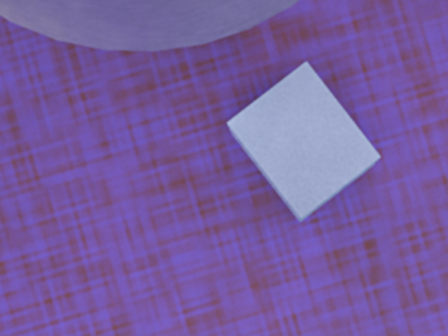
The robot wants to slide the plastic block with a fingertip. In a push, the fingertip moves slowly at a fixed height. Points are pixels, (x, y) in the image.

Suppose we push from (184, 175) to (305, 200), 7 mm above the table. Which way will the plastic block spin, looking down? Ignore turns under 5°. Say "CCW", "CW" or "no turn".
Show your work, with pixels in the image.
In the image, it goes mostly right.
The center of mass is at (303, 145).
The push's line passes below the center of mass.
Pushing right, below the center of mass, turns it counterclockwise.
Answer: CCW
